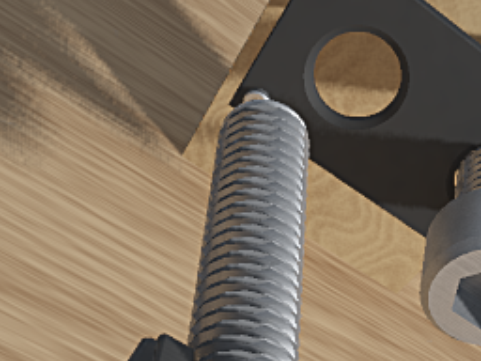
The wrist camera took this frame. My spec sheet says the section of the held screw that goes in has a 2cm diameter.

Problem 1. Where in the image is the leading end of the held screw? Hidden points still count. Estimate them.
[263, 138]

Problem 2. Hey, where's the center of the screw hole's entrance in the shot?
[355, 80]

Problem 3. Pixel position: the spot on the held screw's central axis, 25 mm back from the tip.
[255, 217]

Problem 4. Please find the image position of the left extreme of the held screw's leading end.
[223, 128]

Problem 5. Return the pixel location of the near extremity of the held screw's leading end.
[274, 102]

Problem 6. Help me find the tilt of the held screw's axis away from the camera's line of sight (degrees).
36 deg

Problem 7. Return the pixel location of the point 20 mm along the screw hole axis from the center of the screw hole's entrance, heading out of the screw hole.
[343, 124]

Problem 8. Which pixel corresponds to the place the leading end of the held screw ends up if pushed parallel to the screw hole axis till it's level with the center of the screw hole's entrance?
[286, 80]

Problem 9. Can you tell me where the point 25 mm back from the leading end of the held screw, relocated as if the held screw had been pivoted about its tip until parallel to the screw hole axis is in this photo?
[237, 205]

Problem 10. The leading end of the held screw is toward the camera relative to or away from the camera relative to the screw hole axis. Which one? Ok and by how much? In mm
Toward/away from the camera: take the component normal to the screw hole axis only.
away, 5.9 mm

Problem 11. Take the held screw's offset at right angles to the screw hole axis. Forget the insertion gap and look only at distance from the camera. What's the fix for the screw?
Move it toward the camera.

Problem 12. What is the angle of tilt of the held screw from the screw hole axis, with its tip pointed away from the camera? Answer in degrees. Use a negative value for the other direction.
-4

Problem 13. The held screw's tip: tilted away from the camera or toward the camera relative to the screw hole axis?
toward

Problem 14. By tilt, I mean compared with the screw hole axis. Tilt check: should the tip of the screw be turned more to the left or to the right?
right

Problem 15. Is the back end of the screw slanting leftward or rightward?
It slants rightward.

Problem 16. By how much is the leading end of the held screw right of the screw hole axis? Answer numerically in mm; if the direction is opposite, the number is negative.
-15.4

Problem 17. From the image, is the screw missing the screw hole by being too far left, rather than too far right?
Yes

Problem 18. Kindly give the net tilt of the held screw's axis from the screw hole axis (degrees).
10 deg
